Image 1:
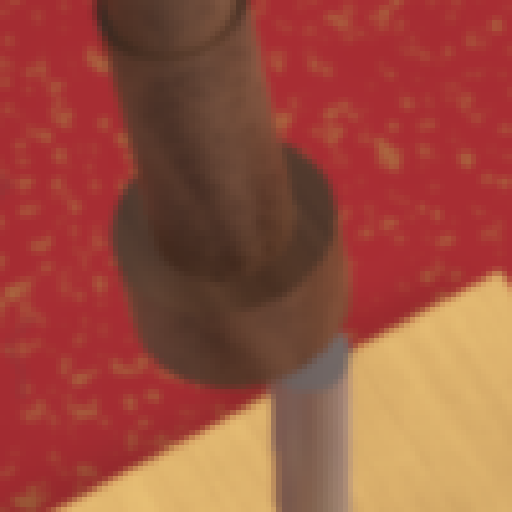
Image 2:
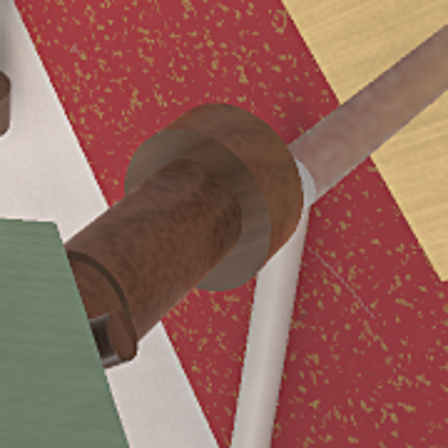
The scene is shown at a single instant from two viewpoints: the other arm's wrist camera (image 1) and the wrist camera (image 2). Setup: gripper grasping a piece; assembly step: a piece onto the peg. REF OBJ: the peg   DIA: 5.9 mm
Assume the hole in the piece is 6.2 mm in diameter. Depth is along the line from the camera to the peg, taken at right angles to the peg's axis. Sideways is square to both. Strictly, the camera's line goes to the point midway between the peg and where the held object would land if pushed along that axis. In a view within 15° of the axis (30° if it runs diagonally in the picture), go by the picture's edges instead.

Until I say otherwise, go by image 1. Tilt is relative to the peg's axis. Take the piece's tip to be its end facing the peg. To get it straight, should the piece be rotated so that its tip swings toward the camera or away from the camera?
Away from the camera
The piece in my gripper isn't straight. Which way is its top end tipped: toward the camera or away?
Away from the camera.
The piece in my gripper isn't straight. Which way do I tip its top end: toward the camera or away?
Toward the camera.
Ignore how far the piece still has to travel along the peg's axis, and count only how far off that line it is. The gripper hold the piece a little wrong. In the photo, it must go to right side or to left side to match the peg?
Right side
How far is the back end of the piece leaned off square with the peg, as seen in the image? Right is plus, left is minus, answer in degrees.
-6°
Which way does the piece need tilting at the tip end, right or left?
Left
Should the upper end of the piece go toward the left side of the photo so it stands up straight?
No
